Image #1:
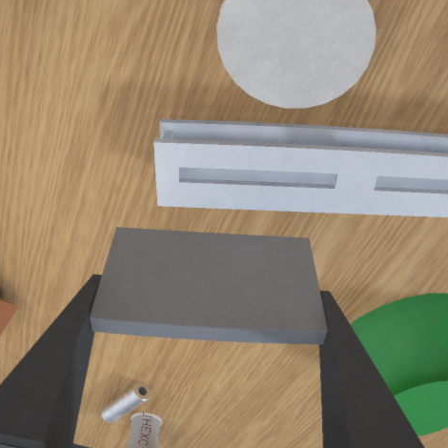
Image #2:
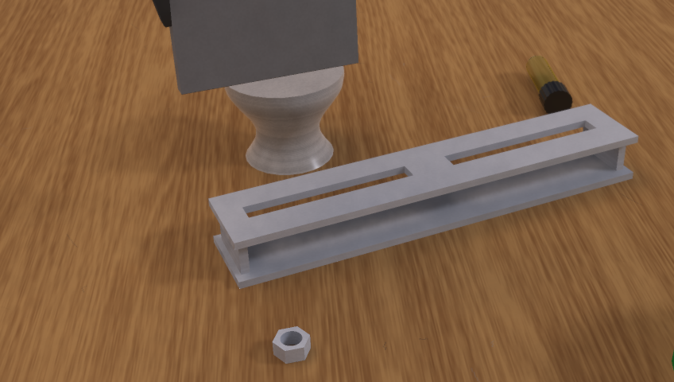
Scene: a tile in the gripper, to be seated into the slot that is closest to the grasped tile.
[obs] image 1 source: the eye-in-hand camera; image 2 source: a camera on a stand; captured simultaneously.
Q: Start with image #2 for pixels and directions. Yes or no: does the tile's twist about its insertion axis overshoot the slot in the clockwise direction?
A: Yes

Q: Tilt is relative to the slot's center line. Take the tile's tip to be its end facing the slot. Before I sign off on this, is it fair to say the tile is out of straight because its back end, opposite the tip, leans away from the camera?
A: Yes

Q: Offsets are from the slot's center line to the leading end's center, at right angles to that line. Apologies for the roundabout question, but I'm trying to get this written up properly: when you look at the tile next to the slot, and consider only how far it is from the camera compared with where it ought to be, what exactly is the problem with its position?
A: It's too far from the camera

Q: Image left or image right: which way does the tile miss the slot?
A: Image left
